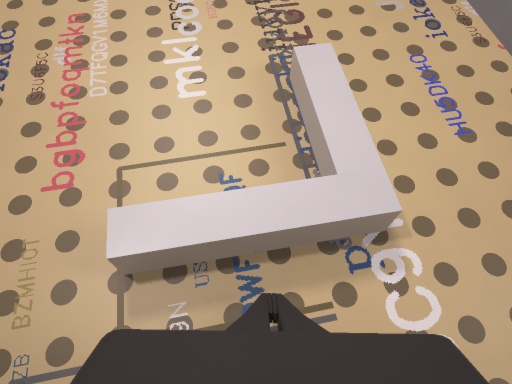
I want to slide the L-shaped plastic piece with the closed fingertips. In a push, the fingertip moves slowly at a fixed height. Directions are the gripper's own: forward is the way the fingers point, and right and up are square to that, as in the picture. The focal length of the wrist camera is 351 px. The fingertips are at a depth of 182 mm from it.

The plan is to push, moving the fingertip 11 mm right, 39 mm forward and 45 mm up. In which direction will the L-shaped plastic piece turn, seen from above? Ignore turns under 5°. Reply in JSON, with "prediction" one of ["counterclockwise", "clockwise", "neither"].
{"prediction": "neither"}
